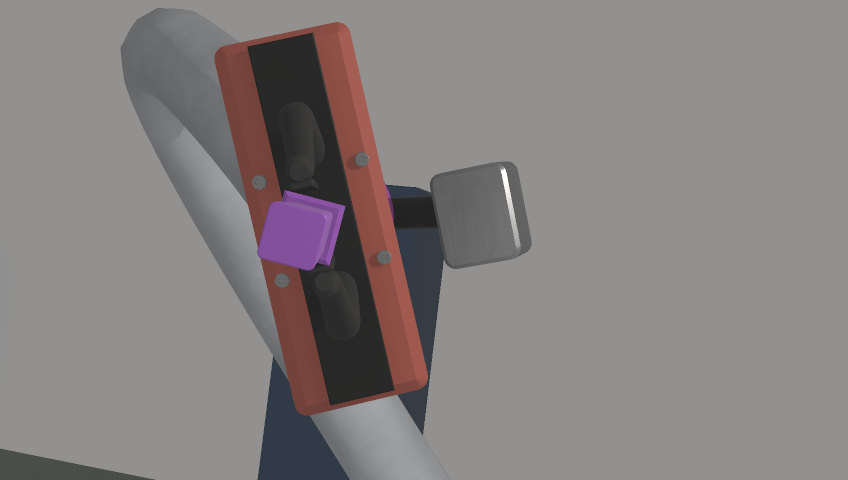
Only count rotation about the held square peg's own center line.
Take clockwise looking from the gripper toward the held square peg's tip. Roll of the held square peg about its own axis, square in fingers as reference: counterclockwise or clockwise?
Counterclockwise
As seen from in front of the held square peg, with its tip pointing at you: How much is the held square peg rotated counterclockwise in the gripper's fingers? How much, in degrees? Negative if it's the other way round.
-28
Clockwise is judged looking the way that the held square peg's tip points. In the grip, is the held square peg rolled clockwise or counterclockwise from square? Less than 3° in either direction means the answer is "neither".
Counterclockwise
